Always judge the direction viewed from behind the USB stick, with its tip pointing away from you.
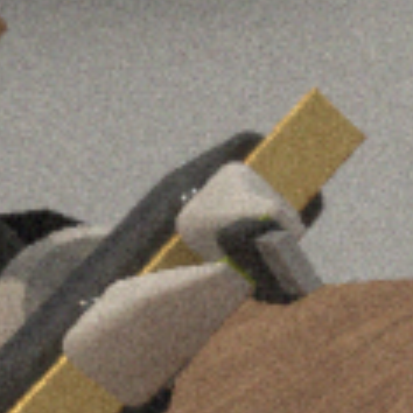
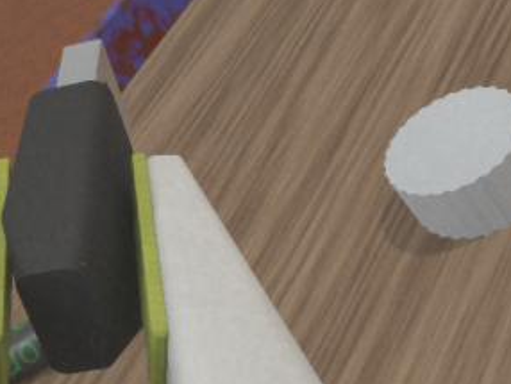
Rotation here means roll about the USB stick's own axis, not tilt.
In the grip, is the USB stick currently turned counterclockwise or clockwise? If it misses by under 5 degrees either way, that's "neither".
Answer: Counterclockwise

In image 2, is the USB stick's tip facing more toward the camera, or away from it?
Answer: Away

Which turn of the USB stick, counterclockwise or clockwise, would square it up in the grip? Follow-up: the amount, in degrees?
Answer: 16 degrees clockwise
